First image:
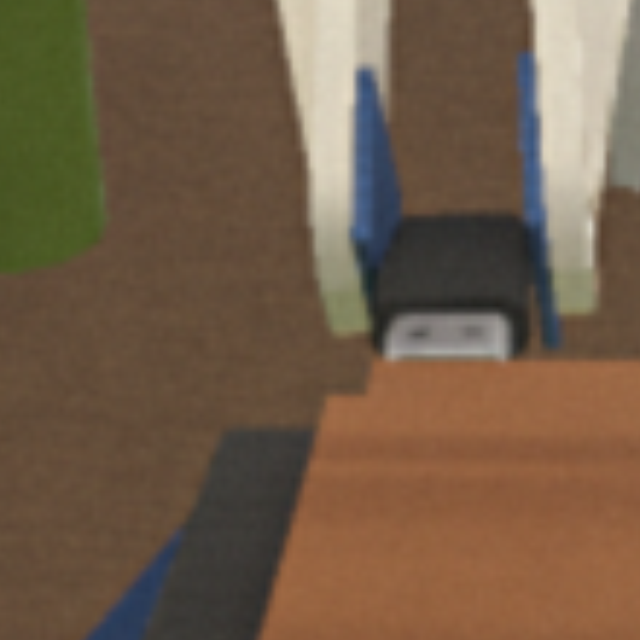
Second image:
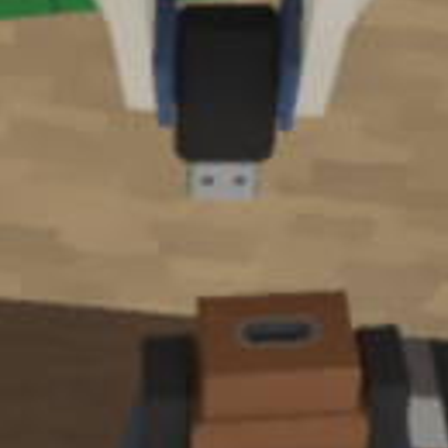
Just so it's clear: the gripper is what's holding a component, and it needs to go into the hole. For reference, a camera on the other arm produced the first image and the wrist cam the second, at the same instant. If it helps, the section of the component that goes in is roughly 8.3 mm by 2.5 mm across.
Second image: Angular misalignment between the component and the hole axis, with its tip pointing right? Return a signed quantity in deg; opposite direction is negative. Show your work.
Tip at (222, 193)
20 mm back along its center line: (227, 58)
If it were straight, that would be at (227, 58)
The difference has a component of 0.0 px right
At about 9.39 px/mm, that's 0.0 / 9.39 = 0.0 mm
Its back end leans asin(0.0 / 20) = 0° that way
=> 0
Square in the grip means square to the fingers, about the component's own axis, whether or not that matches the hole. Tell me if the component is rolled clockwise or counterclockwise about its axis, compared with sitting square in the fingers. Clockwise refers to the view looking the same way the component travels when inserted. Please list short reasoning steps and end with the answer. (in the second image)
Across its tip, its midline runs from (187, 194) to (257, 193)
Square in the fingers, that would run from (187, 192) to (257, 194)
So it's rolled about 4° counterclockwise
=> Counterclockwise
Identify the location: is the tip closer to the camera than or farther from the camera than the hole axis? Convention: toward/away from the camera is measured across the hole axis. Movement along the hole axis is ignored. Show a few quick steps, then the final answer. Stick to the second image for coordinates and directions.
The second image: tip at (222, 193), hole at (277, 331)
The first image: tip at (443, 369), hole at (551, 470)
Let g be the gap along the axis, d the offset away from the second image's camera, and s the offset to the right in the second image
s ≈ -7.5 mm
In the second image it looks 15.2 mm out along the axis: 0.65 g + 0.76 d + 0.03 s = 15.2
In the first image it looks 6.6 mm out along the axis: 0.44 g - 0.89 d + 0.12 s = 6.6
Solving: g = 21.3 mm, d = 2.1 mm
=> Farther
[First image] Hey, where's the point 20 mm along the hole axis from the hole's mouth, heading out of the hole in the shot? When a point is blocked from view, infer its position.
(553, 335)
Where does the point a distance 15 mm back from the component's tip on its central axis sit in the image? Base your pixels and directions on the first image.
(455, 289)
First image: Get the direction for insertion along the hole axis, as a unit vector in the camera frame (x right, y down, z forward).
[0.02, 0.35, -0.94]
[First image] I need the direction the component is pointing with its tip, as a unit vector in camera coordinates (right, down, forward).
[0.02, 0.35, -0.94]
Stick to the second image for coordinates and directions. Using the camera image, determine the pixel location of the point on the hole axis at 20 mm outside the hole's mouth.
(286, 218)
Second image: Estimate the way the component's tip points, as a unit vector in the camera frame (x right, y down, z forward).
[-0.03, 0.76, 0.65]
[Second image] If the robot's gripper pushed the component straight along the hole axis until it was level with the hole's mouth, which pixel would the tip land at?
(218, 315)
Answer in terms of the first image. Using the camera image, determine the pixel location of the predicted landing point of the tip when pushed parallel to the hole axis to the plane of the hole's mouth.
(422, 518)
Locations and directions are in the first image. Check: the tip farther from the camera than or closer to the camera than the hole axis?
Farther
